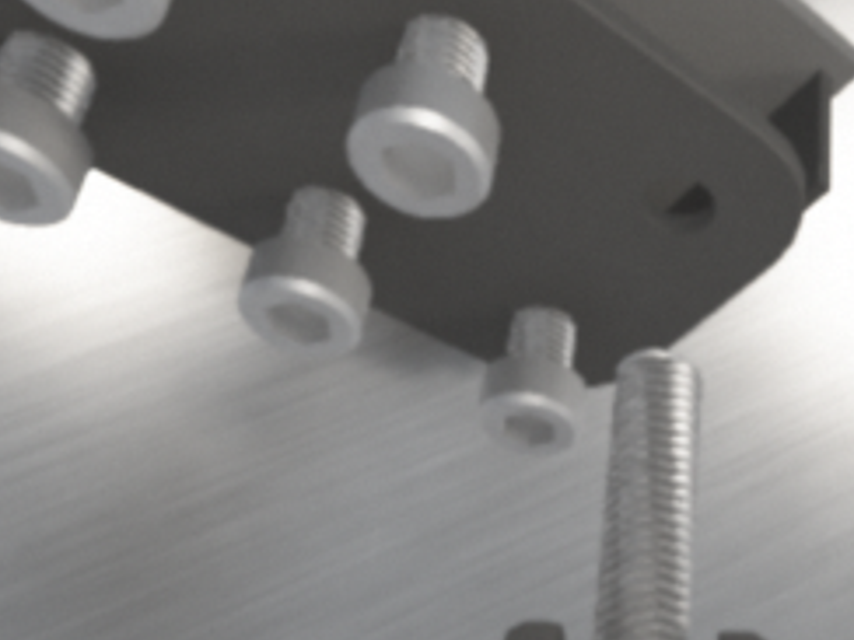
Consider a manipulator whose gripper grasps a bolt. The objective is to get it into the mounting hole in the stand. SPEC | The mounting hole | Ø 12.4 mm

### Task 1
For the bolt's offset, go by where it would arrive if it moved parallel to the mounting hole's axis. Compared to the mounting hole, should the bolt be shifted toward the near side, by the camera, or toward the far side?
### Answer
Toward the far side, 11.2 mm.

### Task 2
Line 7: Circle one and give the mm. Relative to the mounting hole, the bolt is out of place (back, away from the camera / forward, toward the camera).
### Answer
Forward, toward the camera, 11.2 mm
